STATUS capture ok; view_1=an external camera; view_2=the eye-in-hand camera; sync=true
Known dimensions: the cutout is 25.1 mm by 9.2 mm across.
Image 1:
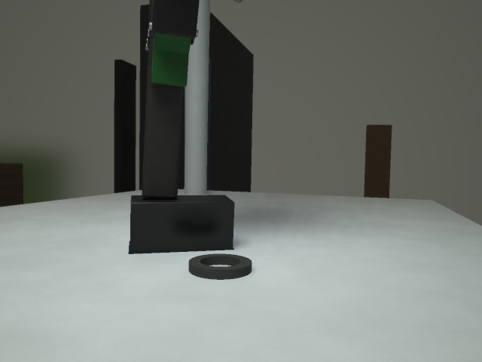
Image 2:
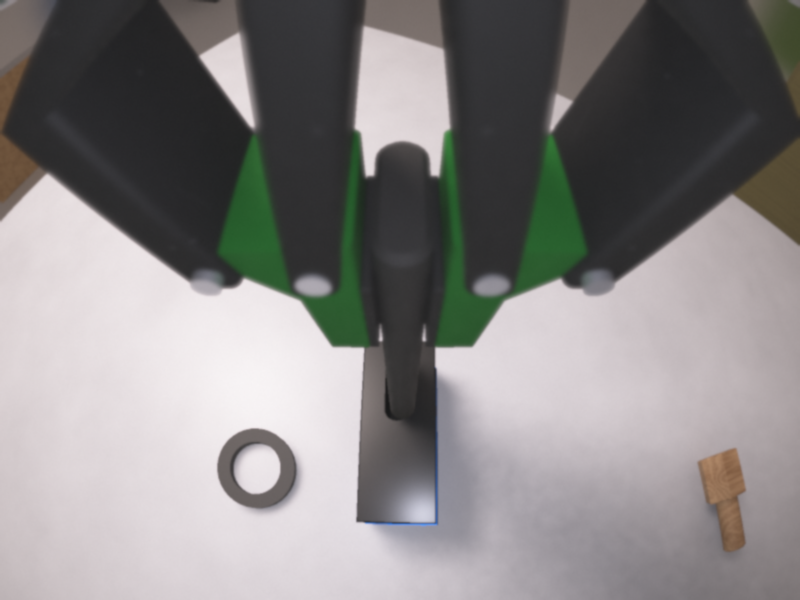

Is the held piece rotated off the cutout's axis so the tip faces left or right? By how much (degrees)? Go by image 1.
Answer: 2° left
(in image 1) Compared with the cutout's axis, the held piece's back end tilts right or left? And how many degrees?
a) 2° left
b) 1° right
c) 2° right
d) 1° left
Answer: c
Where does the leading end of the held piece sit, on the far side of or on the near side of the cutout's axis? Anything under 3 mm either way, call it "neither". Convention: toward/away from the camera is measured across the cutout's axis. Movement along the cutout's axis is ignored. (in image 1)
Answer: neither
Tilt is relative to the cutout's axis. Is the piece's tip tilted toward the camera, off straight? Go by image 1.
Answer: Yes.
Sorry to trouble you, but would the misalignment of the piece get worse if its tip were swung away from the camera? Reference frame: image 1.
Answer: No
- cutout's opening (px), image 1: (160, 198)
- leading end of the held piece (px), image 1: (159, 197)
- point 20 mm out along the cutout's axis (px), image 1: (160, 170)
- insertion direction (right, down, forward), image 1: [-0.04, 0.99, 0.13]
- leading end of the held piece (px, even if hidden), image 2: (402, 387)
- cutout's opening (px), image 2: (397, 388)
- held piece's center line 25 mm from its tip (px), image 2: (402, 366)
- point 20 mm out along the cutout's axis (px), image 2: (393, 370)
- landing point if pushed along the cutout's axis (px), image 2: (402, 387)
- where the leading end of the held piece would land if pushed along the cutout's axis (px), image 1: (159, 198)
